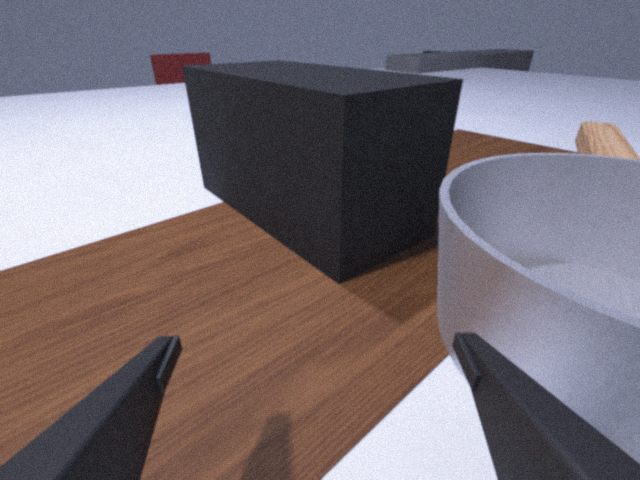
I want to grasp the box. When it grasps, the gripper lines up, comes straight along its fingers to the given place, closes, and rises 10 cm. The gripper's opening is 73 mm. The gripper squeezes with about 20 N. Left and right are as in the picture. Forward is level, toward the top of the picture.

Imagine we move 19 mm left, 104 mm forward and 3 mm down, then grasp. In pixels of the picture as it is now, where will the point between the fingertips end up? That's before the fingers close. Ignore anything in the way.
(282, 195)

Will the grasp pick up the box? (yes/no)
no

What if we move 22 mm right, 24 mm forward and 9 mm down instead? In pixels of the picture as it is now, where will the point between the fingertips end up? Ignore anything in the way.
(383, 305)

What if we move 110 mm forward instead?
(318, 185)

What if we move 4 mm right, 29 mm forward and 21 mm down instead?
(329, 322)

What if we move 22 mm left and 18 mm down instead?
(243, 383)

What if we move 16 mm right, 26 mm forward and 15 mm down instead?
(363, 315)

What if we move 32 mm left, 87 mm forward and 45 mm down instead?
(260, 279)

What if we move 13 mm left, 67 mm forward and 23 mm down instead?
(291, 266)

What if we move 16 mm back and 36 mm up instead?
(316, 261)
